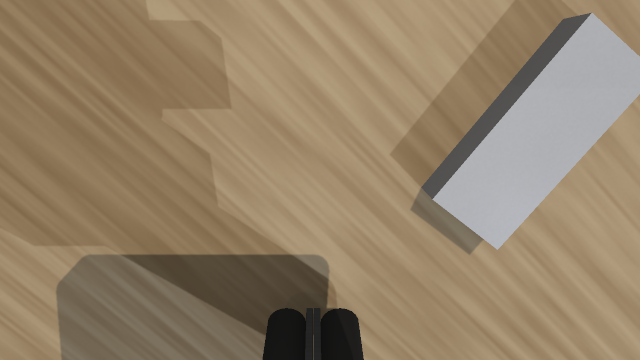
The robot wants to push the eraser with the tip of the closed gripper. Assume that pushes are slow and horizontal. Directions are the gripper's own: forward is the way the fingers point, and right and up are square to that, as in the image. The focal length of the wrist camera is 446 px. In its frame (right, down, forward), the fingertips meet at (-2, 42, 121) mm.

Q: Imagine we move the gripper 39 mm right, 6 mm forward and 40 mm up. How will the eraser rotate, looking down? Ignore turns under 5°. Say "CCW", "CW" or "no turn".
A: no turn

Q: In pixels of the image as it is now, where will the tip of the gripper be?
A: (469, 191)
